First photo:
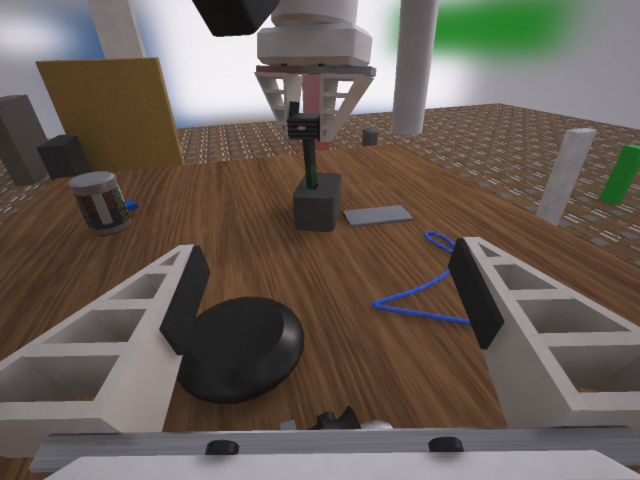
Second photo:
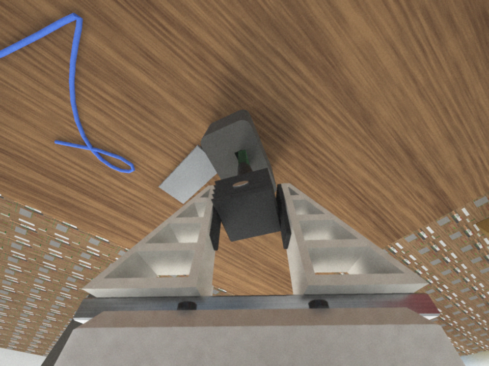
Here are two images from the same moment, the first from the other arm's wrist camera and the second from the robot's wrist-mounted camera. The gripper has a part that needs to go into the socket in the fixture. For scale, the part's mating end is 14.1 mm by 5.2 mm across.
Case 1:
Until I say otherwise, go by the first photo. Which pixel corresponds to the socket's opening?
[314, 186]

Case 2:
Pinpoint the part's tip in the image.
[312, 186]

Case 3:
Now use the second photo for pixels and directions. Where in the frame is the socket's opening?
[242, 160]

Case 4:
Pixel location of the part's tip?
[244, 159]

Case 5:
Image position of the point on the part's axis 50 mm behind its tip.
[248, 201]

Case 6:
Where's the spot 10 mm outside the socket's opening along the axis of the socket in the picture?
[241, 166]

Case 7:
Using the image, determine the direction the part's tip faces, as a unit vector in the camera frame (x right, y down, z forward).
[-0.04, -0.53, 0.85]

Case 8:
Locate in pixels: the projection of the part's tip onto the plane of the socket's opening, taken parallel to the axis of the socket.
[244, 158]

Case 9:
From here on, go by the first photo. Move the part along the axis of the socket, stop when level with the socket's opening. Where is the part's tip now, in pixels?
[312, 186]

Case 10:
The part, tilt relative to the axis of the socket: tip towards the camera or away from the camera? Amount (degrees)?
towards, 1°

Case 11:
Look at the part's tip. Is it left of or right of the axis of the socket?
left

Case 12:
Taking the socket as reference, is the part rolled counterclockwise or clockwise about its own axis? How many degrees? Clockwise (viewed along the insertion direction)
clockwise, 8°

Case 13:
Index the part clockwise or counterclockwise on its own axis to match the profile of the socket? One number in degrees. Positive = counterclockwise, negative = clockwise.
8

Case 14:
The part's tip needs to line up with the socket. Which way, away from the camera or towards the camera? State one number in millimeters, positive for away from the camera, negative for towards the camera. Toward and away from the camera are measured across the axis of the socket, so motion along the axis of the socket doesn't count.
-0.2

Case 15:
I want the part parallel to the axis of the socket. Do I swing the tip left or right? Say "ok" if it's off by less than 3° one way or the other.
ok

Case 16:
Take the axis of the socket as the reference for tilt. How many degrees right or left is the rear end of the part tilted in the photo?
2° left.

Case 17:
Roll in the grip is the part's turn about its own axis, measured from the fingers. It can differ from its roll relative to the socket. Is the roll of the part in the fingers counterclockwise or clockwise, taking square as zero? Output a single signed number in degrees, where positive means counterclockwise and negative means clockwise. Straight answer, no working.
13
